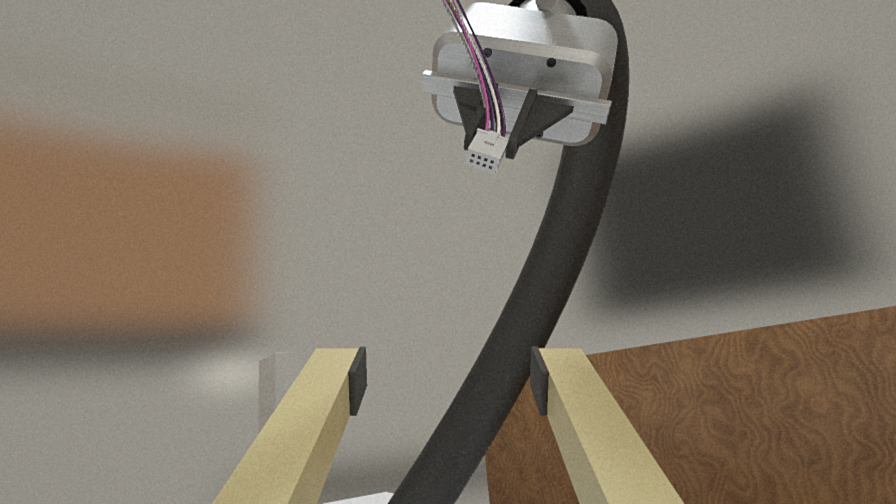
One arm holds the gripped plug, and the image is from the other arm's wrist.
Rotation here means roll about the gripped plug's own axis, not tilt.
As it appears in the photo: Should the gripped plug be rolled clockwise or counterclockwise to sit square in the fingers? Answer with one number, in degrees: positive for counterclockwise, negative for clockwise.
9
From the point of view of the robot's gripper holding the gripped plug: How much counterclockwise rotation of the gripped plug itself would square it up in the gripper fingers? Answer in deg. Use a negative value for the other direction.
-9
